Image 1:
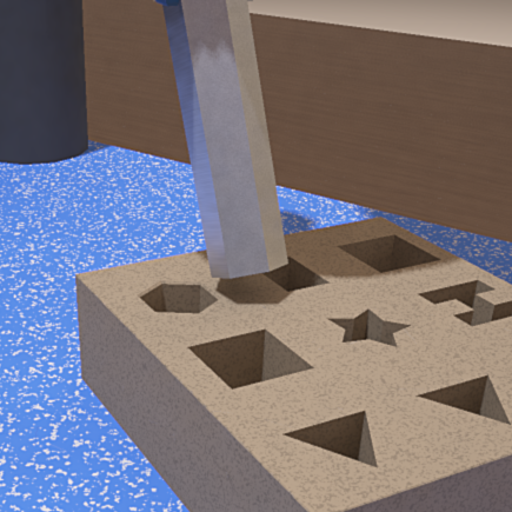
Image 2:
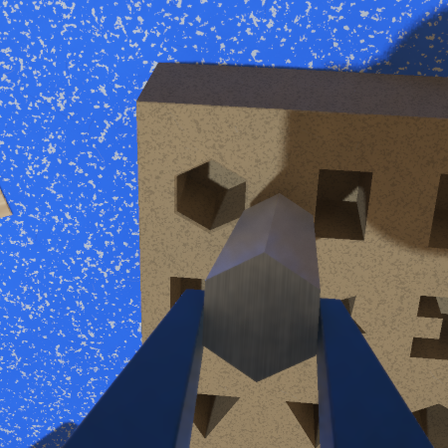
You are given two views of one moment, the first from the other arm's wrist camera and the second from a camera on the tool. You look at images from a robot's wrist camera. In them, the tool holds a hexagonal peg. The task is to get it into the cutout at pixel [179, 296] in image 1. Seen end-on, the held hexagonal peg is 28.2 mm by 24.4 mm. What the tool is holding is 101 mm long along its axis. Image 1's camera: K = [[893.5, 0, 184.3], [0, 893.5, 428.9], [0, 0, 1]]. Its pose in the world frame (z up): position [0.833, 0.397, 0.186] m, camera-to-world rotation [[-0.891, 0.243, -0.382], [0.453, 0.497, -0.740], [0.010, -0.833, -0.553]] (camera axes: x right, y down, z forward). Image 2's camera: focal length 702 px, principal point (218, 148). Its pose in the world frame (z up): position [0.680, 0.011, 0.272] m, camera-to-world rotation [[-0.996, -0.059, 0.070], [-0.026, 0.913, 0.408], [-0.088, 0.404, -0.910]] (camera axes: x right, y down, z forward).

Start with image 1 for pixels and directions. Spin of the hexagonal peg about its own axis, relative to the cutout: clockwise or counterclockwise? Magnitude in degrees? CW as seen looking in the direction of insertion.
0°
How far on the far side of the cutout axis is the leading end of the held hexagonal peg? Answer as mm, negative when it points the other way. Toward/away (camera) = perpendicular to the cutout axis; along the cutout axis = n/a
5.2
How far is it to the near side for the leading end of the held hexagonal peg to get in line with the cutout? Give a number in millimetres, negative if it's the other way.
5.2
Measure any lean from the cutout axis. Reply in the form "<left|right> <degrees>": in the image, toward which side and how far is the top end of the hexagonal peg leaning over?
left 12
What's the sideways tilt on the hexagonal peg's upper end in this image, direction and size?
Left, 12°
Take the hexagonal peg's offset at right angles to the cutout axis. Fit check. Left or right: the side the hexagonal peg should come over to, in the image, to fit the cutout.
Left
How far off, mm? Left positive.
-25.3 mm
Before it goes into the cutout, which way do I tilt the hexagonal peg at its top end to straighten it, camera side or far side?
Camera side
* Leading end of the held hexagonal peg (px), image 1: (249, 270)
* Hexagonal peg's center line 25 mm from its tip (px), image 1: (237, 200)
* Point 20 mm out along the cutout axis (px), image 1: (179, 244)
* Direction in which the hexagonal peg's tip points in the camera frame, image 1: [0.19, 0.94, 0.28]
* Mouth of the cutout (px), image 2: (210, 197)
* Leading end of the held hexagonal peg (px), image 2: (277, 232)
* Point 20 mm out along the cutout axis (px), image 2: (204, 224)
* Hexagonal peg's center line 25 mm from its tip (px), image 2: (274, 246)
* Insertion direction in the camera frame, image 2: [0.09, -0.40, 0.91]
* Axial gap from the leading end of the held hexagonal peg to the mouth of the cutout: 8.6 mm
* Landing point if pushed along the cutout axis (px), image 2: (277, 220)
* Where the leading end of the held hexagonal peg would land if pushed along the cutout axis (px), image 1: (248, 292)
